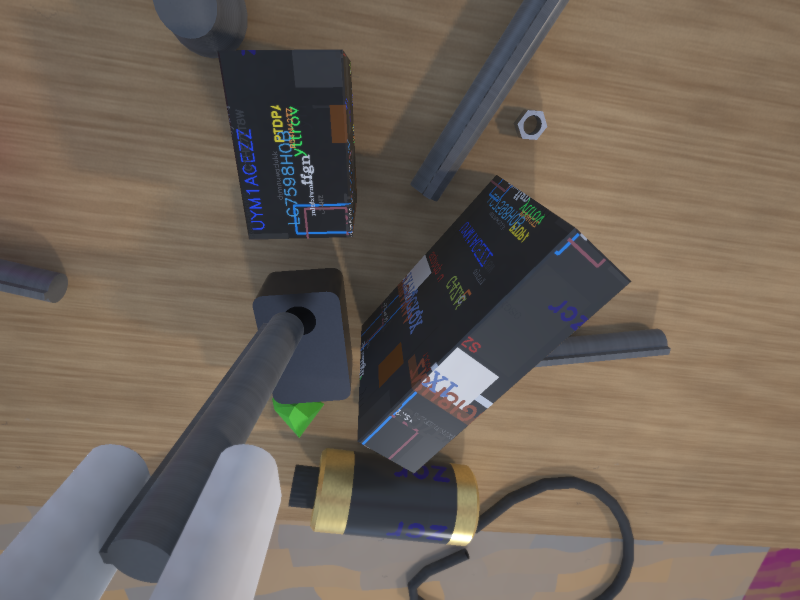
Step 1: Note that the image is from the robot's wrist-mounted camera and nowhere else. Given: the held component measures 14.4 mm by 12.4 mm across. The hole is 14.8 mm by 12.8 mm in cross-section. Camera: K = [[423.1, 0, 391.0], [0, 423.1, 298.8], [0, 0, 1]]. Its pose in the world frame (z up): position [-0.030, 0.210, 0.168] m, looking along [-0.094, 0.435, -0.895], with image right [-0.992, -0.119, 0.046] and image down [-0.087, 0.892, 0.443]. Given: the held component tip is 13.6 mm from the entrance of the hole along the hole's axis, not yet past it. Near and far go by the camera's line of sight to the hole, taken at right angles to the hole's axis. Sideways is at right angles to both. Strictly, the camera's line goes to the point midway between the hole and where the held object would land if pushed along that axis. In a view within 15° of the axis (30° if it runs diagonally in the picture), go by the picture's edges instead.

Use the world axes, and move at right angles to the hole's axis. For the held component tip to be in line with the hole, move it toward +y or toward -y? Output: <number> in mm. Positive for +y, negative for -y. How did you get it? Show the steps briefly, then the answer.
Move to the right ≈ 3.6 mm, along [-0.97, 0.25, 0.00]
Move away from the viewer ≈ 3.9 mm, along [0.25, 0.97, 0.00]
y: 3.6 × 0.25 + 3.9 × 0.97 = 4.7 mm
So: 4.7
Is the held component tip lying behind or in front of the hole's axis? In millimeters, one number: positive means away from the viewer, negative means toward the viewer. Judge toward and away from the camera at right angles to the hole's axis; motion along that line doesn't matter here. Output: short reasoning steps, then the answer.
Tip at (286, 327), hole at (299, 321)
Gap along the axis ≈ 13.6 mm
Pushed straight in, it lands at (293, 309)
Its miss has a component of 8.9 px toward the viewer
Scale that way ≈ 2.27 px/mm
Offset = 8.9 / 2.27 = 3.9 mm
So: -3.9
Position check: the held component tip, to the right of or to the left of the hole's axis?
left
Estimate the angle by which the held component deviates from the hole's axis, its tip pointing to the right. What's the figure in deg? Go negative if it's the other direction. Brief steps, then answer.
Tip at (286, 327)
50 mm back along its center line: (224, 429)
If it were straight, that would be at (251, 429)
The difference has a component of 26.3 px to the left
At about 4.19 px/mm, that's 26.3 / 4.19 = 6.3 mm
Its tail end leans asin(6.3 / 50) = 7° that way, so its tip points to the right
So: 7
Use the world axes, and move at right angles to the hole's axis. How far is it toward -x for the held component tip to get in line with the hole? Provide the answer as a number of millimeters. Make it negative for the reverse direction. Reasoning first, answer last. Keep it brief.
Move to the right ≈ 3.6 mm, along [-0.97, 0.25, 0.00]
Move away from the viewer ≈ 3.9 mm, along [0.25, 0.97, 0.00]
x: 3.6 × -0.97 + 3.9 × 0.25 = -2.5 mm
So: 2.5
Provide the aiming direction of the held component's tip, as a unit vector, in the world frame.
[-0.13, -0.01, -0.99]
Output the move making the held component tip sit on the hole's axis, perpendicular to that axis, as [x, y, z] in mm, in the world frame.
[-2.5, 4.7, 0.0]
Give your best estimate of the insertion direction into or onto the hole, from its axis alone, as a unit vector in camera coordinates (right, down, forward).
[-0.05, -0.44, 0.90]
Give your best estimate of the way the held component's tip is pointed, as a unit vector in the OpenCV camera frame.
[0.09, -0.44, 0.89]
